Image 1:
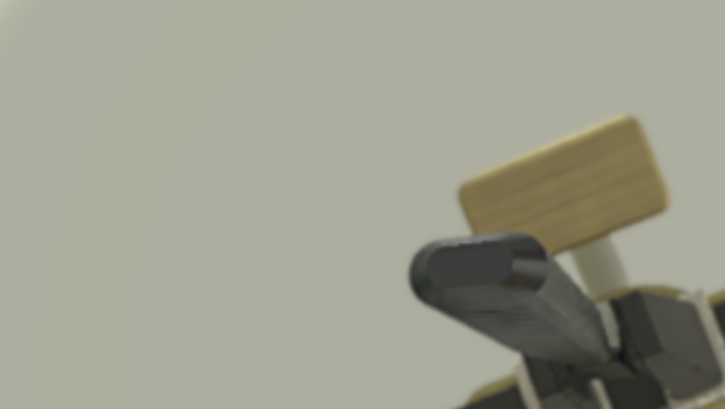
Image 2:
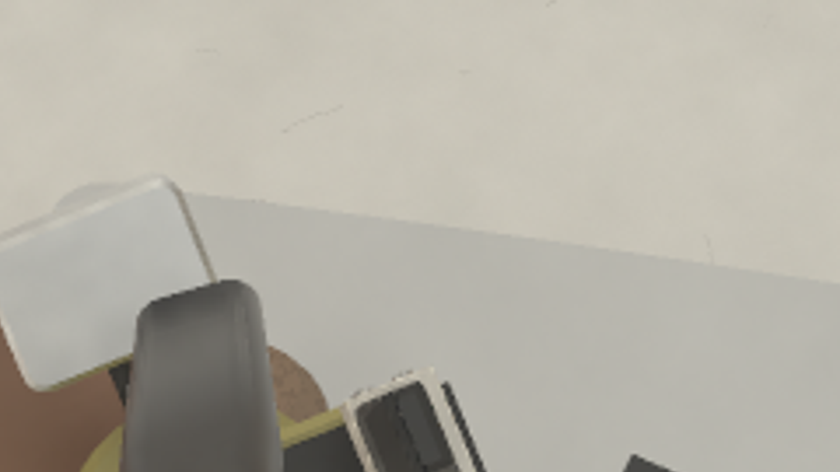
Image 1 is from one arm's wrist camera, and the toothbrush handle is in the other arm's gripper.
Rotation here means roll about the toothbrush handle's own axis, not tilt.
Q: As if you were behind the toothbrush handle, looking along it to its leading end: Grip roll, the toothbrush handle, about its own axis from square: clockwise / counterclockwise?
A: Counterclockwise
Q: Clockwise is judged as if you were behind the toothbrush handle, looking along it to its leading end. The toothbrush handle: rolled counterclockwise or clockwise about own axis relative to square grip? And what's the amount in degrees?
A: Counterclockwise, 16°
